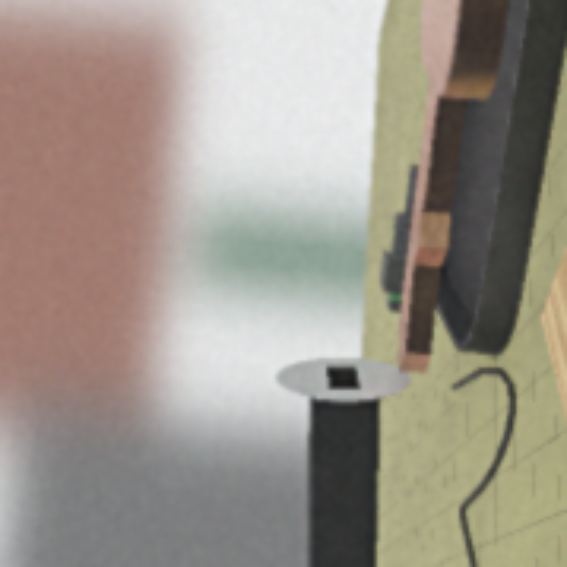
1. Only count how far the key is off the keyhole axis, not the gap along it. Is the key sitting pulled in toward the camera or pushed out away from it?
Pushed out away from the camera, 2.5 mm.

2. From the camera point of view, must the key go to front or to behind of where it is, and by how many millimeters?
To front, 2.5 mm

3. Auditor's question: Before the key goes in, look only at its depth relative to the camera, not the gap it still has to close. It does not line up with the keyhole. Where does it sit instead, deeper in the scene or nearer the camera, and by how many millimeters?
Deeper in the scene, 2.5 mm

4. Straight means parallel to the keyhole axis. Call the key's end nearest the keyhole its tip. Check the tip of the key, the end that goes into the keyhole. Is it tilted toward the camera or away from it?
Away from it

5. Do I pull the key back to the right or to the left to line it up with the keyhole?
left

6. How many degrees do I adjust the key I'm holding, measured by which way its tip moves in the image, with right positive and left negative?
4.6°

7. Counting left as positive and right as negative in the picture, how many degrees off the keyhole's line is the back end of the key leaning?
-4.6°

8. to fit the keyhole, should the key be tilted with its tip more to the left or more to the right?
right
